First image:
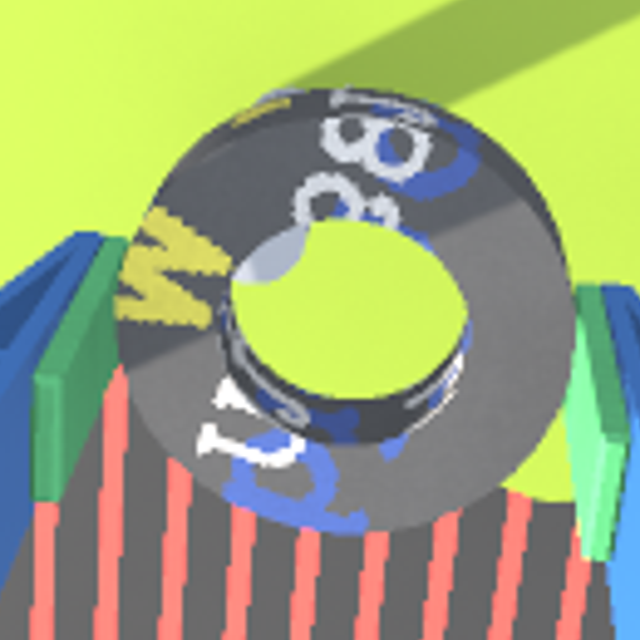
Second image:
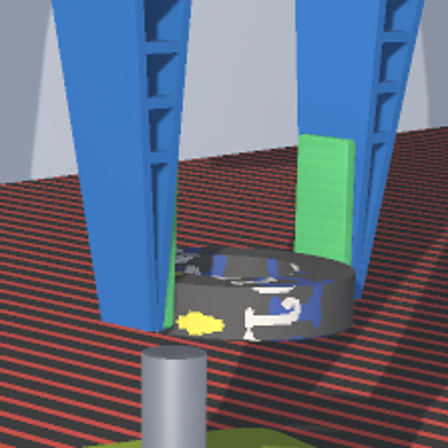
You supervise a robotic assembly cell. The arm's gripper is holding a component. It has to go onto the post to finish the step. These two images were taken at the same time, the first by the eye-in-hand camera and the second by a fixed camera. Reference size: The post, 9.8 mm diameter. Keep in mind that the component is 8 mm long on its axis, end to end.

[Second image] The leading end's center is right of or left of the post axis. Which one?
right
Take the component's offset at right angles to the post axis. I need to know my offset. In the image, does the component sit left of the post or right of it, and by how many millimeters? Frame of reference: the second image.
Right of it, 8.4 mm
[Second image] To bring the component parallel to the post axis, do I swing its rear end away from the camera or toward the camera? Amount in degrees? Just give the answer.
1° toward
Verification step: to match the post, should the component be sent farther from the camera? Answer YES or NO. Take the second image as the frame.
NO
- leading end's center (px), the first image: (349, 293)
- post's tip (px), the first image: (250, 233)
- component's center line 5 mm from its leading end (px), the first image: (346, 319)
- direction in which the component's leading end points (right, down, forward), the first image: [0.06, -0.33, 0.94]
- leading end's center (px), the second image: (230, 317)
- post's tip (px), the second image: (174, 352)
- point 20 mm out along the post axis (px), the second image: (175, 221)
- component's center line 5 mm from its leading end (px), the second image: (231, 285)
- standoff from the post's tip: 4.4 mm
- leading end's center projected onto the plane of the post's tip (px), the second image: (229, 346)
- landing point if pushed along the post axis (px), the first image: (354, 272)
